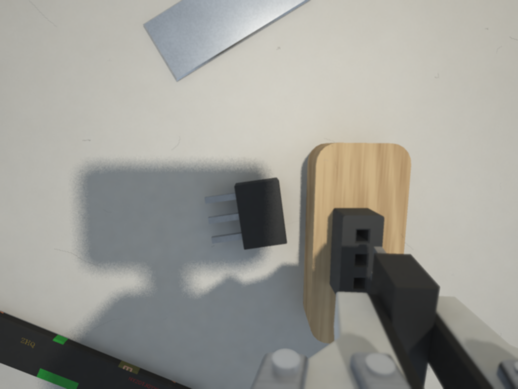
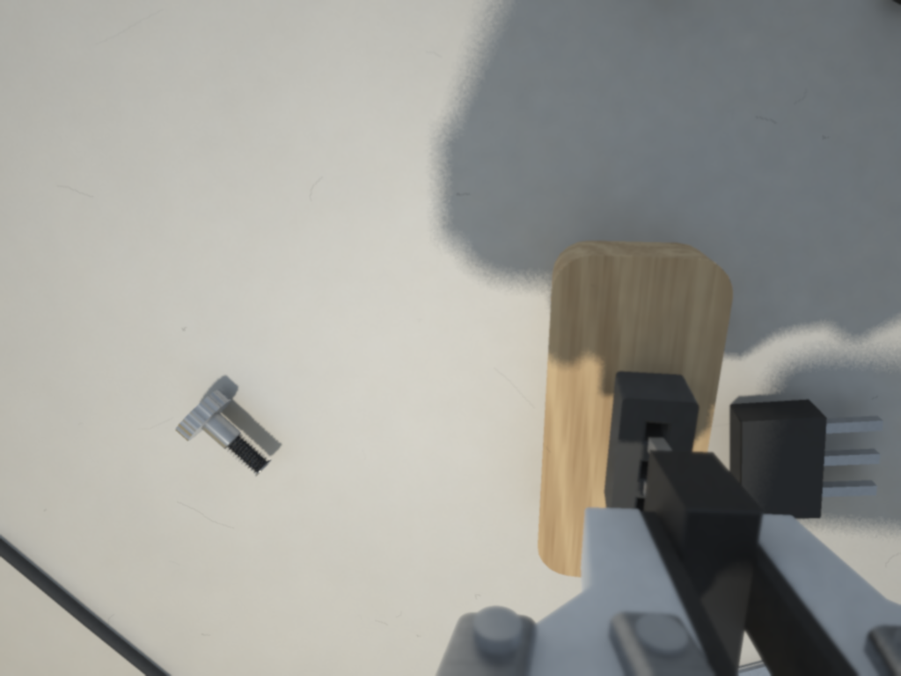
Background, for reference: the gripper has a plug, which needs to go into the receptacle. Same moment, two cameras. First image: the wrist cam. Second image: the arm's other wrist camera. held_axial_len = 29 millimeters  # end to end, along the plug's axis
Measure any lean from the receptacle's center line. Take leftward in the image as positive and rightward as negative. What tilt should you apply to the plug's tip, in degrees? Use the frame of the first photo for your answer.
6°
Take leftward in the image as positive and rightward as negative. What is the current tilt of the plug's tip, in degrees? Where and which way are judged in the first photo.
-6°
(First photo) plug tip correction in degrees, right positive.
-6
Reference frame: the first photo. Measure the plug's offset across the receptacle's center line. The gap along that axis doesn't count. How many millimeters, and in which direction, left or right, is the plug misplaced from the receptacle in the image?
1.4 mm, right
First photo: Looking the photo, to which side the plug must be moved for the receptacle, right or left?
Left
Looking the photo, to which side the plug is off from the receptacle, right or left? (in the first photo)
Right
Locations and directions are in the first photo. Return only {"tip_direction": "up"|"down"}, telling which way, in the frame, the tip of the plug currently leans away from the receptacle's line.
{"tip_direction": "up"}
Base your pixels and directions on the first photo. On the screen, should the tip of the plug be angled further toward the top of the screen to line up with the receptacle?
No
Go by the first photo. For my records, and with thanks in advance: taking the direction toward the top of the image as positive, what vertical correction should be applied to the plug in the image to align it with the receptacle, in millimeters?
+1.8 mm
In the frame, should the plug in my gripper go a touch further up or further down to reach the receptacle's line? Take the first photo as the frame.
up
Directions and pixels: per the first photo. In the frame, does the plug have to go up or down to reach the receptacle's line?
It has to go up in the frame.
